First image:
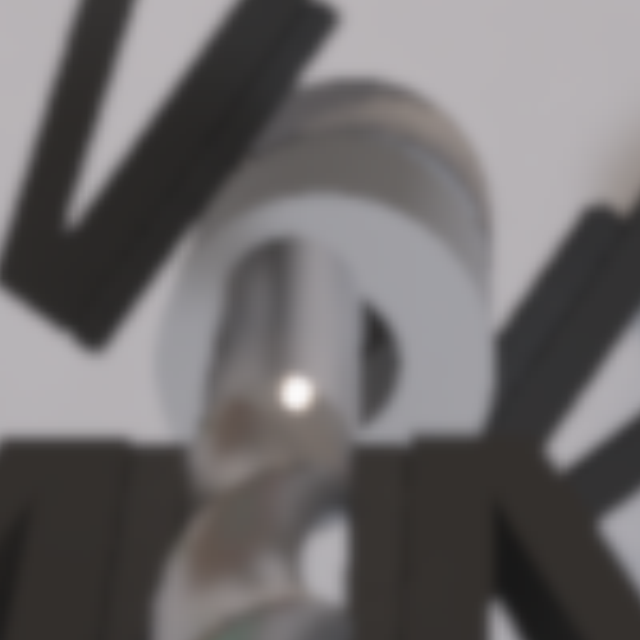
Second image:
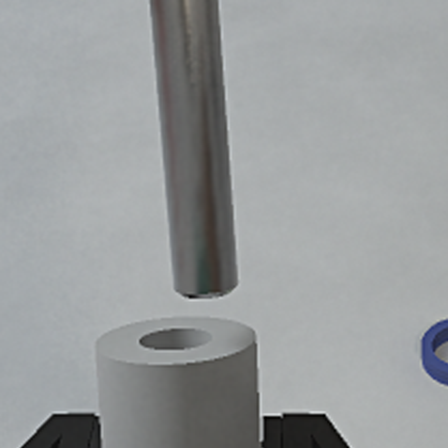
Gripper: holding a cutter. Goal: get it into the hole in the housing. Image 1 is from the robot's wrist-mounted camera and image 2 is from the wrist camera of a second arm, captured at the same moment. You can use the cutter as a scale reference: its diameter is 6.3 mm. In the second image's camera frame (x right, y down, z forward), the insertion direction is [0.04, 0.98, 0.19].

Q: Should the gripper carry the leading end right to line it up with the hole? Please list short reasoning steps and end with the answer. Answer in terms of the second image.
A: Leading end at (206, 291), hole at (175, 339)
Gap along the axis ≈ 5.4 mm
Pushed straight in, it lands at (209, 345)
Its miss has a component of 32.9 px right
Scale that way ≈ 10.31 px/mm
Offset = 32.9 / 10.31 = 3.2 mm
Answer: No

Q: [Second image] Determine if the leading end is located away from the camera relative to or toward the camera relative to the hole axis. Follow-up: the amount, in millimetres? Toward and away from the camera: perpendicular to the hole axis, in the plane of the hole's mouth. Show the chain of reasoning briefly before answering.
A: The second image: leading end at (206, 291), hole at (175, 339)
The first image: leading end at (291, 300), hole at (324, 363)
Let g be the gap along the axis, d the offset away from the second image's camera, and s the offset to the right in the second image
s ≈ 3.2 mm
In the second image it looks 4.3 mm out along the axis: 0.96 g + 0.29 d = 4.3
In the first image it looks -2.5 mm out along the axis: 0.23 g + 0.91 d - 0.35 s = -2.5
Solving: g = 5.3 mm, d = -2.9 mm
Answer: 2.9 mm toward
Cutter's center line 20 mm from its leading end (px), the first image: (279, 407)
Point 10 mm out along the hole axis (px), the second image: (170, 240)
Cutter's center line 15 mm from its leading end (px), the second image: (194, 136)
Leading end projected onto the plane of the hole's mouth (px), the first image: (297, 276)
